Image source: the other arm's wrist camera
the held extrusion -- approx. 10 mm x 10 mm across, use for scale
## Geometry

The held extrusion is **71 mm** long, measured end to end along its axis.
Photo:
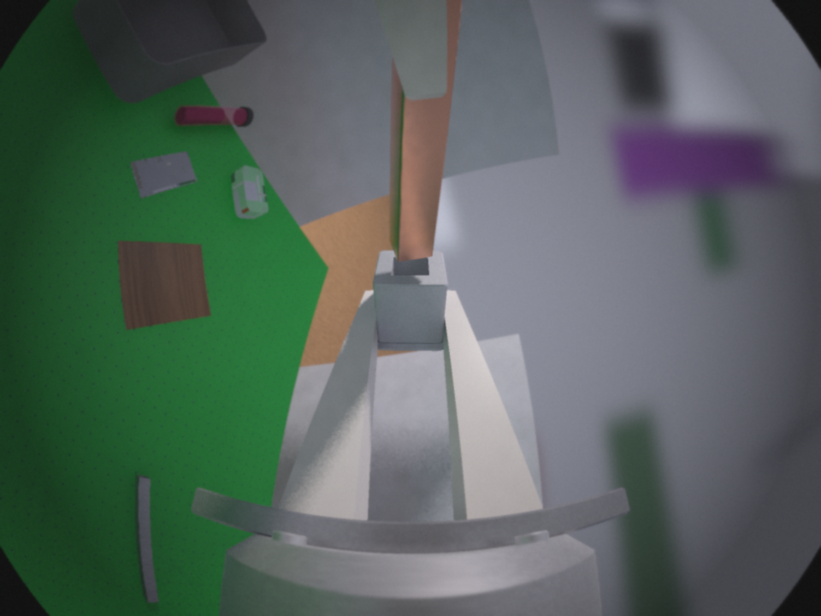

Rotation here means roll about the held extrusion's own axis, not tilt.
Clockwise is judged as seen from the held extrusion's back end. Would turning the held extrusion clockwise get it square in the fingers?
Yes
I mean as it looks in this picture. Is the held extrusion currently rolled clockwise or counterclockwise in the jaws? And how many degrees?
Counterclockwise, 15.5°
